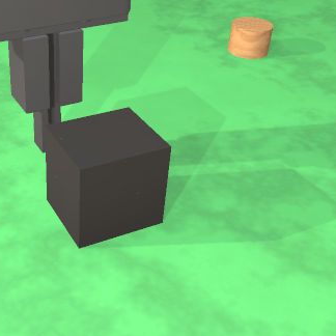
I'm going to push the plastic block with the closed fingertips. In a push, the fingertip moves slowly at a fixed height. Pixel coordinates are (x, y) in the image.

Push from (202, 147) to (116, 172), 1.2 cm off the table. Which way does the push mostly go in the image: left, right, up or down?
left

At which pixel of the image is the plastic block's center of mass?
(104, 175)

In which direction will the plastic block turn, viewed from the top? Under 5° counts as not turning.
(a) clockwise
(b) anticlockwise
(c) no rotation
b
